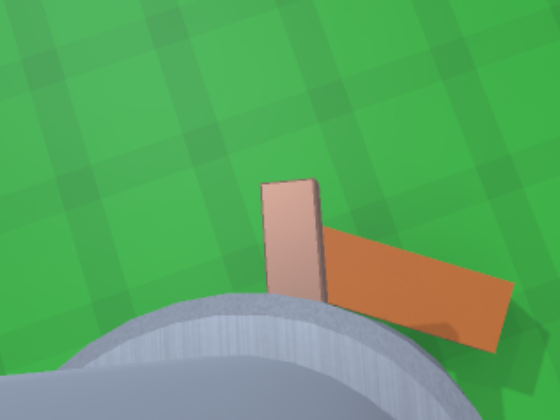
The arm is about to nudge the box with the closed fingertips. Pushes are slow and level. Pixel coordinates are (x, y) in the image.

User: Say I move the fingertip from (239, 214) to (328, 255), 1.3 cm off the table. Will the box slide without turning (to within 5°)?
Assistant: Yes.
